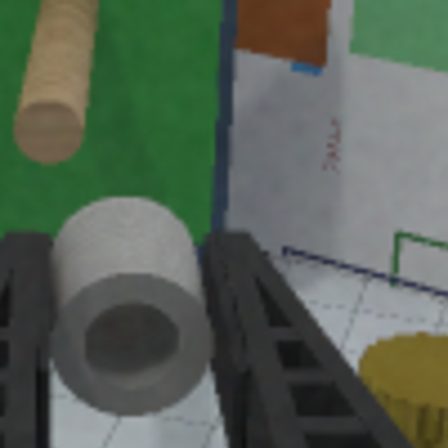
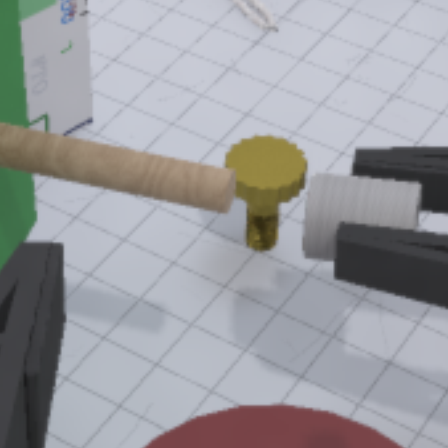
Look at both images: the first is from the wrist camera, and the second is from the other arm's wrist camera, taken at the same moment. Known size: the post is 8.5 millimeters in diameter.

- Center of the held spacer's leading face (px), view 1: [122, 262]
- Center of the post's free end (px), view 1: [48, 132]
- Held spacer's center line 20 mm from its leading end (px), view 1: [131, 342]
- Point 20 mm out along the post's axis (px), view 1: [36, 203]
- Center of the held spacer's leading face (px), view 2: [309, 215]
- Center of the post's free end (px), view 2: [230, 192]
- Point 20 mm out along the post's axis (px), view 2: [333, 213]
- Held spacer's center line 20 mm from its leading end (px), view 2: [411, 227]
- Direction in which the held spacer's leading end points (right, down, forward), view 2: [-0.97, -0.12, 0.20]
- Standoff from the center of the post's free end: 13.8 mm
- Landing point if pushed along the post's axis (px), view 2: [242, 201]
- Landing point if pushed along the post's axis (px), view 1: [125, 211]
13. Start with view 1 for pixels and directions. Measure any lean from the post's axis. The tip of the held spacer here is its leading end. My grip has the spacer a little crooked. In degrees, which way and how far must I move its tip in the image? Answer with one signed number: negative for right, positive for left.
-4°
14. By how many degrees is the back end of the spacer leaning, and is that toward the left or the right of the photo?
4°, toward the right.
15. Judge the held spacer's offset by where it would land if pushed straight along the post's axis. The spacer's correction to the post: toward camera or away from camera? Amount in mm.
Toward camera, 9.6 mm.
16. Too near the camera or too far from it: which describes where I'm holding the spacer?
Too far from it.
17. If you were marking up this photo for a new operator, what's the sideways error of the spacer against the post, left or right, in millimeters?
Right, 10.5 mm
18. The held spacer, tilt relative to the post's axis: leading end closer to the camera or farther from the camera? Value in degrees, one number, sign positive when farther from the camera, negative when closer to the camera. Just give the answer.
4
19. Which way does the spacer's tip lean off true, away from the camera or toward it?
Away
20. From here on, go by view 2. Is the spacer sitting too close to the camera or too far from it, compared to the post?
Too far
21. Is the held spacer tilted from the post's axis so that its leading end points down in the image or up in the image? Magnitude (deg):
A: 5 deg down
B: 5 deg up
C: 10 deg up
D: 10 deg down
A
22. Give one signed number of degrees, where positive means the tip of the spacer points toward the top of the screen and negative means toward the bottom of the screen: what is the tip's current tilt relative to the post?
-5
